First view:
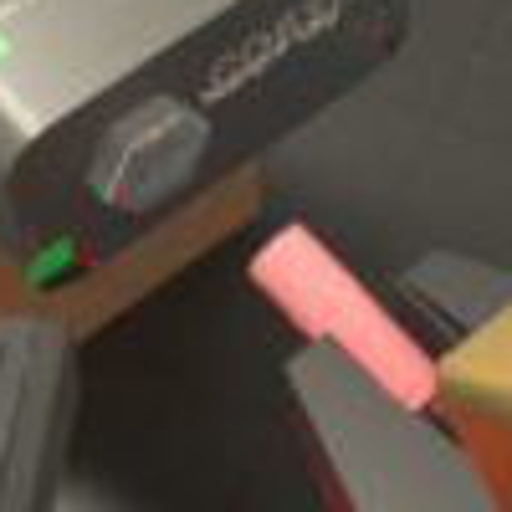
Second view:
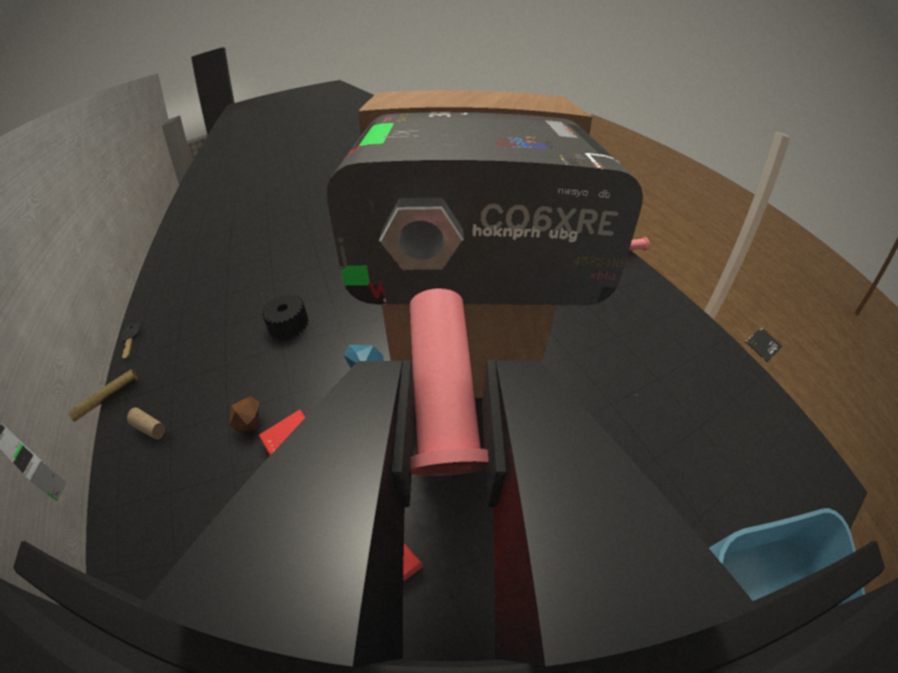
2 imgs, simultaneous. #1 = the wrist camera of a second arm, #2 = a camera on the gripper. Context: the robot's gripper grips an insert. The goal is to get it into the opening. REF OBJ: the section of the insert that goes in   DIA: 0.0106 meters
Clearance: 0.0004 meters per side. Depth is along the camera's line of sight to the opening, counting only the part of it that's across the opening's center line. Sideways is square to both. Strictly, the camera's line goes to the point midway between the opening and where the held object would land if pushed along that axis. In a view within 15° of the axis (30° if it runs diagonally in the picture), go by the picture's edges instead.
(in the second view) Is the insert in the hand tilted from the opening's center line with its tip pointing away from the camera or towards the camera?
Towards

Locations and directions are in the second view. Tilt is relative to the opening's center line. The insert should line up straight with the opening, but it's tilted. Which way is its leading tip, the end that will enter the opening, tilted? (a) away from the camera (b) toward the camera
b

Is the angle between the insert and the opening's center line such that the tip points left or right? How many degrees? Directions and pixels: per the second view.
Left, 7°

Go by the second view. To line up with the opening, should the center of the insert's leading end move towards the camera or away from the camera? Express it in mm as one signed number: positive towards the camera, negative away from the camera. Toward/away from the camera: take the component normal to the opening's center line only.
0.7
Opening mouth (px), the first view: (160, 166)
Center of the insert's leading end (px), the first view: (274, 248)
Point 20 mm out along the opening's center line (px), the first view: (239, 247)
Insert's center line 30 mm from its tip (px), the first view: (410, 391)
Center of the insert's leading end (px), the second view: (436, 304)
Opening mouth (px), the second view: (420, 240)
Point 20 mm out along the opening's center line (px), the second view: (415, 290)
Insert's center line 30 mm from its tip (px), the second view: (449, 454)
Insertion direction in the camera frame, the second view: [0.00, -0.70, 0.71]
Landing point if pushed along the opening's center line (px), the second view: (438, 244)
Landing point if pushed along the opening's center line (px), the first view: (182, 155)

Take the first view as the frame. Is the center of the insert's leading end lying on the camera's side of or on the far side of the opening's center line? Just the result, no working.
Far side

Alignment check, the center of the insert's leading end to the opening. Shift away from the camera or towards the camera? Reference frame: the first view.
Towards
